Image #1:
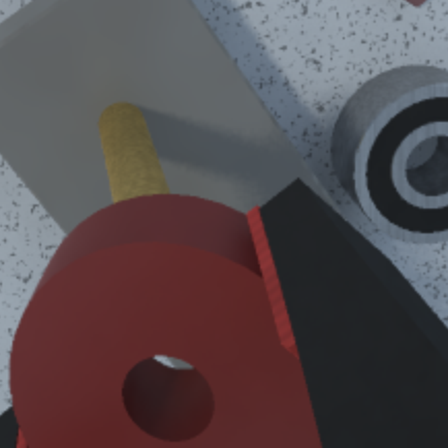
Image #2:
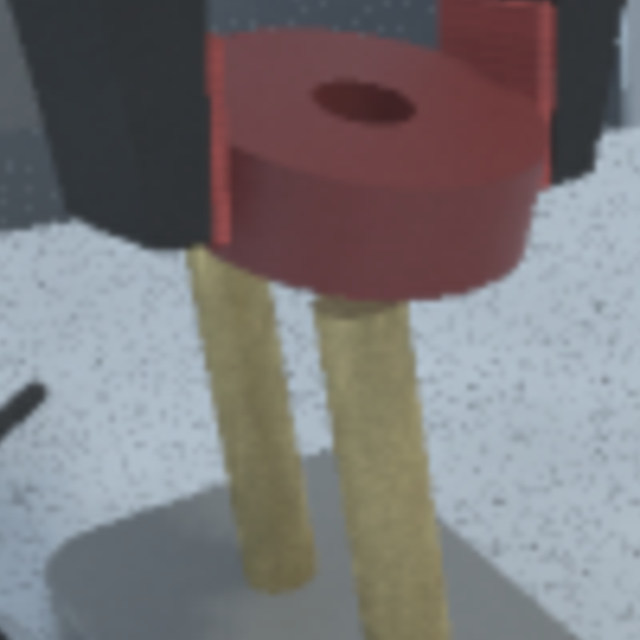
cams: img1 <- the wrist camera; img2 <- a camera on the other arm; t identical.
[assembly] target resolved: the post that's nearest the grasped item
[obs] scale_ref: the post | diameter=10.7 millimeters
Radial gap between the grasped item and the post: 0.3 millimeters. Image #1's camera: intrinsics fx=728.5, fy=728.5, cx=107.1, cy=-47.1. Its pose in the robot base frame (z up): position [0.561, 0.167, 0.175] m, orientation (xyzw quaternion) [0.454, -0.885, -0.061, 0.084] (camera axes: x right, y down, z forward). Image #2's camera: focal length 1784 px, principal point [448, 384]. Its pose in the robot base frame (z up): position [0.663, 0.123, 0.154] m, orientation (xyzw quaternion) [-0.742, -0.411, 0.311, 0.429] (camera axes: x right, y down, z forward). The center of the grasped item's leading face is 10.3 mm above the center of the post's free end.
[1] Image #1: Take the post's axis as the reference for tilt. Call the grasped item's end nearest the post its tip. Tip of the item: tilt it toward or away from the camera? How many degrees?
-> Toward, 7°
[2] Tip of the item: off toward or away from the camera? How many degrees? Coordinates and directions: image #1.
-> Away, 7°
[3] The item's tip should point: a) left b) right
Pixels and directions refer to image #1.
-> a
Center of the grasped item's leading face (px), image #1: [178, 331]
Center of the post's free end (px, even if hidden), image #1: [165, 283]
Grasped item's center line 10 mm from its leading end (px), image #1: [170, 382]
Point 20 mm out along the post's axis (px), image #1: [192, 384]
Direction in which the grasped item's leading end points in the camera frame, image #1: [0.20, -0.13, 0.97]
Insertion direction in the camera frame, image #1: [-0.09, -0.18, 0.98]
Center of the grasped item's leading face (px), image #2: [345, 211]
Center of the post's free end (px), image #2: [359, 298]
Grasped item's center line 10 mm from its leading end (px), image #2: [359, 126]
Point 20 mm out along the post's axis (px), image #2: [334, 126]
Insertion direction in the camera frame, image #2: [0.11, 0.89, 0.44]
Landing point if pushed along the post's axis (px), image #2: [358, 298]
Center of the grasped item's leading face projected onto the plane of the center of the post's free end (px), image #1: [165, 284]
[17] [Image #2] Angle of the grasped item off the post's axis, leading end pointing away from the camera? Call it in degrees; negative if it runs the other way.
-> 7
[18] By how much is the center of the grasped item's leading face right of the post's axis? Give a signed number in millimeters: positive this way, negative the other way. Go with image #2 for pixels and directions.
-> 0
